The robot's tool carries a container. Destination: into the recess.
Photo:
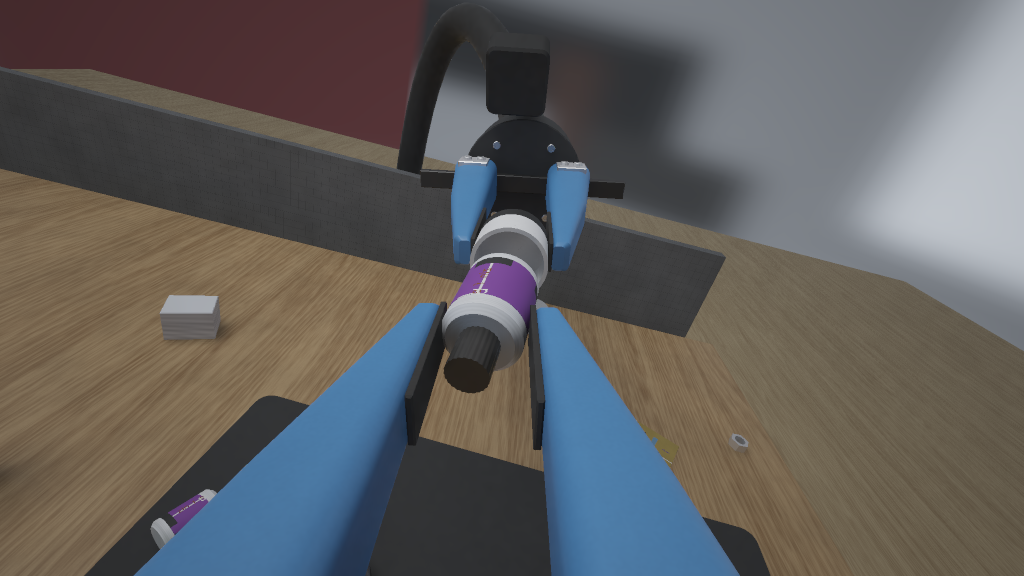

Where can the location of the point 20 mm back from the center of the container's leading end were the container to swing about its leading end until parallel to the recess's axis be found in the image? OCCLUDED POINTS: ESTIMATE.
(497, 312)
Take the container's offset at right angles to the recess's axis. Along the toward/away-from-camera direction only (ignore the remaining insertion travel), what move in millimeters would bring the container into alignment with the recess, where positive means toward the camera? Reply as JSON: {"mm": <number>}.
{"mm": -2.5}
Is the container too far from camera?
No
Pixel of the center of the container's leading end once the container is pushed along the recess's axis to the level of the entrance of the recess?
(509, 258)
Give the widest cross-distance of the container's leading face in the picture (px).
59
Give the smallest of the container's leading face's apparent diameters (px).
49
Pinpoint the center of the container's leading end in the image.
(504, 281)
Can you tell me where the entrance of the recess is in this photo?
(508, 265)
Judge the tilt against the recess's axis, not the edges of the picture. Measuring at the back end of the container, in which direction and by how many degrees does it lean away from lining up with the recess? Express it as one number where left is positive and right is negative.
+5°
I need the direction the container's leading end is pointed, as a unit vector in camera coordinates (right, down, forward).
[0.19, -0.52, 0.83]
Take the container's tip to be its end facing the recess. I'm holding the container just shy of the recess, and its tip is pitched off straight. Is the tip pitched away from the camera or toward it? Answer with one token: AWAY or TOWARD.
TOWARD
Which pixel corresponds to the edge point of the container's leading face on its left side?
(476, 274)
